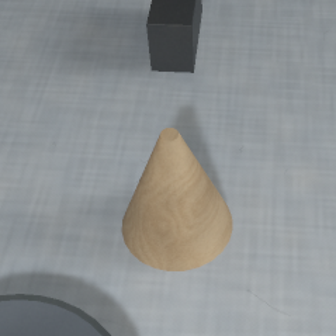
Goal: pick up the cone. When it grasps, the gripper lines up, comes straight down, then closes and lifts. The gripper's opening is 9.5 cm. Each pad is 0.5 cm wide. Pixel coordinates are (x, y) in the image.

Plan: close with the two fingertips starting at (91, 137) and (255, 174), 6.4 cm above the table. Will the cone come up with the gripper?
Yes.
